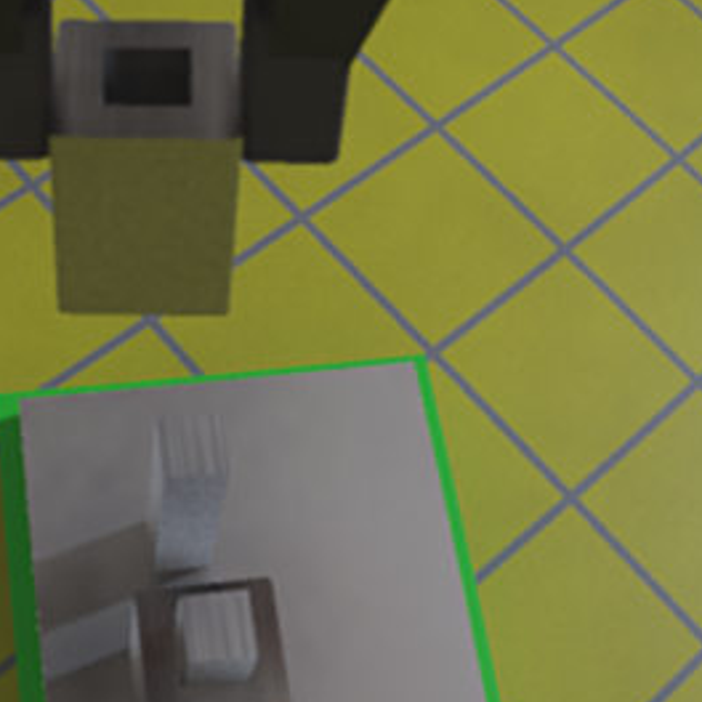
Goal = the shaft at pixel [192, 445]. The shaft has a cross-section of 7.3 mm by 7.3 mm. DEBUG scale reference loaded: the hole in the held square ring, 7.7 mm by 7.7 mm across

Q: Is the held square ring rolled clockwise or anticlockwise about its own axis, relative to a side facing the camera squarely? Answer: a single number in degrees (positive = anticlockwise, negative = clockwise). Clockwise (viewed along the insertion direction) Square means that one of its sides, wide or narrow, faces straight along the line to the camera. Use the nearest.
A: 0

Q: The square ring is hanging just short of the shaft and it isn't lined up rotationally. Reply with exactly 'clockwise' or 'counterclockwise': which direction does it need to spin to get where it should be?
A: counterclockwise

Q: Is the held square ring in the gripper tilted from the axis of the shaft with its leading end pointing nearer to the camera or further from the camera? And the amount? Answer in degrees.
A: Nearer, 12°

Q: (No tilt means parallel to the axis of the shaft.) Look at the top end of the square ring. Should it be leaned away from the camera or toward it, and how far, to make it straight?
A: Toward the camera, 12 degrees

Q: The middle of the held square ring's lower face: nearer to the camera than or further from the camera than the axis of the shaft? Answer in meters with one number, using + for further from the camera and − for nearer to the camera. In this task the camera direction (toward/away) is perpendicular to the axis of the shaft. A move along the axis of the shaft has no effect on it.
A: 0.006

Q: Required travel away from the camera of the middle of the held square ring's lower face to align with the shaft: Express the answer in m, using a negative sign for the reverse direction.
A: -0.006

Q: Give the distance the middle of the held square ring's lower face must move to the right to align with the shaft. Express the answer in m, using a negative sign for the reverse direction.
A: 0.007

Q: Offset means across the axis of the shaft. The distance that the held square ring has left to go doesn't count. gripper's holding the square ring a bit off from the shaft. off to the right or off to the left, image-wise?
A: to the left

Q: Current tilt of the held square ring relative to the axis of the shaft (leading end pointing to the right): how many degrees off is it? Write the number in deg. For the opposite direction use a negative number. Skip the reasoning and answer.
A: 2

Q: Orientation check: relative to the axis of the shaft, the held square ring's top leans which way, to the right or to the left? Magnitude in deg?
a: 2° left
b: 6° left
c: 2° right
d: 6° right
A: a

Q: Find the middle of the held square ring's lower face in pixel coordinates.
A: (144, 254)

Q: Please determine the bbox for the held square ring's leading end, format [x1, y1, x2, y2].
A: [56, 196, 229, 318]

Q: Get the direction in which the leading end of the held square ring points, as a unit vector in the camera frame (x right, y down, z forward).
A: [-0.01, 0.71, 0.71]

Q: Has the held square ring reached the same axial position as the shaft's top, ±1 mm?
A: No

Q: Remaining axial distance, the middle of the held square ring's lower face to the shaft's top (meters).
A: 0.030 m

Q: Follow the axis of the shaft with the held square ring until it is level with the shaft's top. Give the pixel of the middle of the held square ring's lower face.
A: (135, 394)

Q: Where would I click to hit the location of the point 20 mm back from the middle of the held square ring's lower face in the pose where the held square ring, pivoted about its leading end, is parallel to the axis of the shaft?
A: (151, 127)
